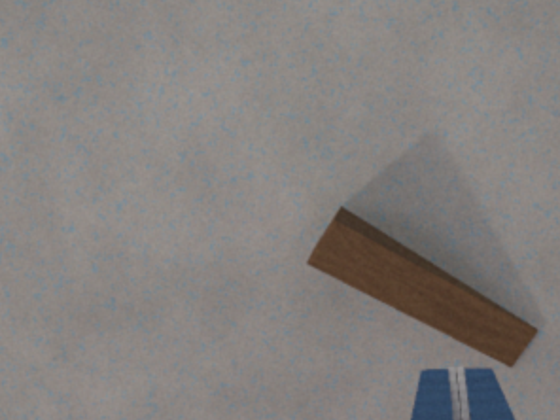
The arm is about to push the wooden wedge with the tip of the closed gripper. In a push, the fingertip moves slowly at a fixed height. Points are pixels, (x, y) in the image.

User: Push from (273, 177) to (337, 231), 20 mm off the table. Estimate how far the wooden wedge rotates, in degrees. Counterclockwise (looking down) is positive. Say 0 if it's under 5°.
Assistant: 0
